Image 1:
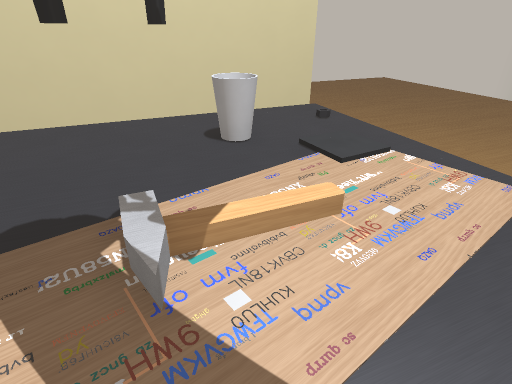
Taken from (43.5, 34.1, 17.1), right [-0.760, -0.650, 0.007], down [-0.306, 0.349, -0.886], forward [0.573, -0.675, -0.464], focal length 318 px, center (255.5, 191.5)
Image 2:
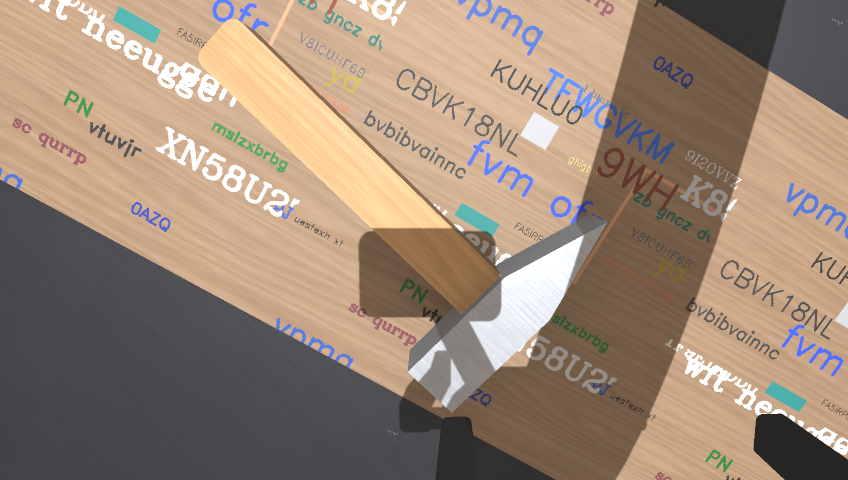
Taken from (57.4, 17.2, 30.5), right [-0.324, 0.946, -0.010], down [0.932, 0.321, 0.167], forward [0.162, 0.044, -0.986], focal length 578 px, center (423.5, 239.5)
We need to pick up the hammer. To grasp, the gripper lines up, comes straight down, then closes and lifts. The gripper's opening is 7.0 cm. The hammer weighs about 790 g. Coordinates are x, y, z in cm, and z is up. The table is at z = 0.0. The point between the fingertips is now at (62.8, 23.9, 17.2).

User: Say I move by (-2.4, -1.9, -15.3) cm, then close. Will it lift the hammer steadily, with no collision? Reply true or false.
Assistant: false

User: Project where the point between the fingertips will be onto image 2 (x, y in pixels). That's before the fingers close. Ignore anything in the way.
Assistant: (500, 229)

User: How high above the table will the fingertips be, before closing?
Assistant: 1.9 cm
